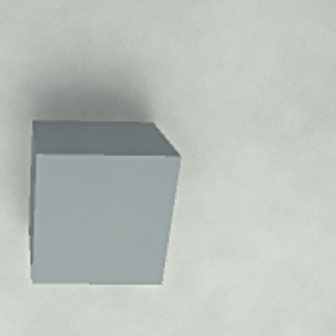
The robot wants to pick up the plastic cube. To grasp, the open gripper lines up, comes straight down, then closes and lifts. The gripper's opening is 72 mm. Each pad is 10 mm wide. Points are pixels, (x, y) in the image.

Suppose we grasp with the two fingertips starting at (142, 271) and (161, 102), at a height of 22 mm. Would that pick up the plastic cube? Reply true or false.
true
